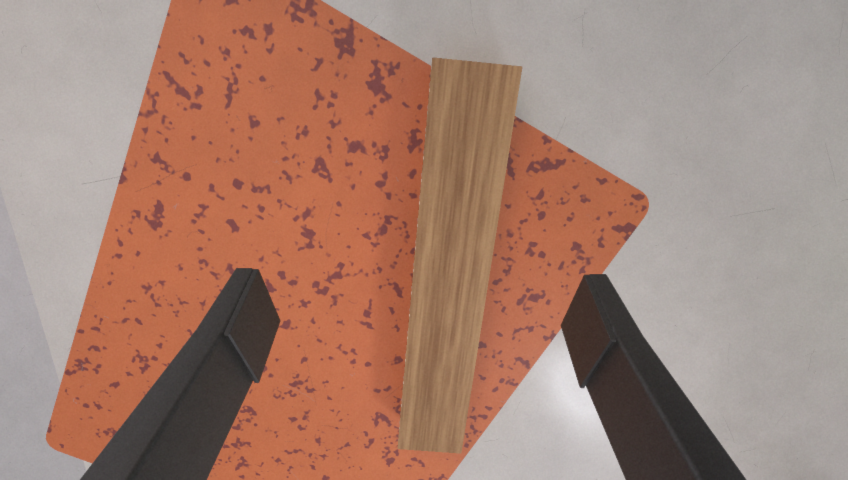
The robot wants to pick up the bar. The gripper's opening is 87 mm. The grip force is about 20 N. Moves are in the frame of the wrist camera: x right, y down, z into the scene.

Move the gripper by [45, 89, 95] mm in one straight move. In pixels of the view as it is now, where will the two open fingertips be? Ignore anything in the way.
[425, 431] and [584, 434]

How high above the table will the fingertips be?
57 mm

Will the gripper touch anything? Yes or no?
No

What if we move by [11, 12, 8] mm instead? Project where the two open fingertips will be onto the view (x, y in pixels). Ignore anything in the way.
[317, 331] and [597, 335]

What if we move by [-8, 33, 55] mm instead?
[304, 351] and [502, 355]

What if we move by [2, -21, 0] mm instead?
[278, 221] and [577, 227]

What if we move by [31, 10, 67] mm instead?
[394, 295] and [579, 298]

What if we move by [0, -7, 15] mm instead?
[289, 266] and [552, 271]

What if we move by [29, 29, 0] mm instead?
[372, 397] and [672, 402]

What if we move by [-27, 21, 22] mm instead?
[220, 345] and [469, 349]

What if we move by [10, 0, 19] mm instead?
[322, 287] and [577, 291]
